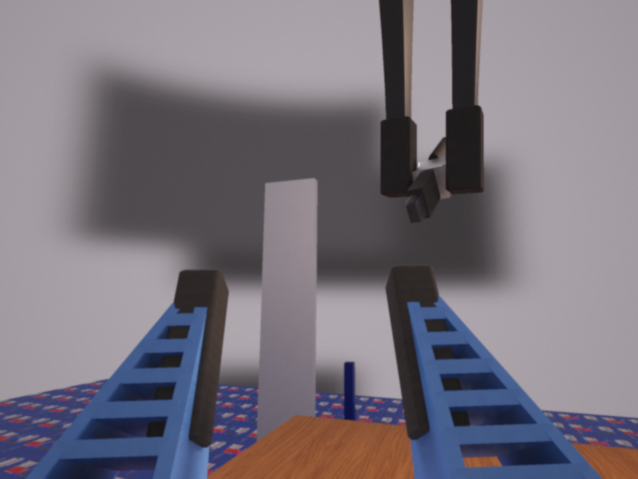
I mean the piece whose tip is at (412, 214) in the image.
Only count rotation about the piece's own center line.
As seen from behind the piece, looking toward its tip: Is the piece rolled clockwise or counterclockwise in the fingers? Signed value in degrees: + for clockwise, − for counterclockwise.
8
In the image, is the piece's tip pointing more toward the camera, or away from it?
Toward
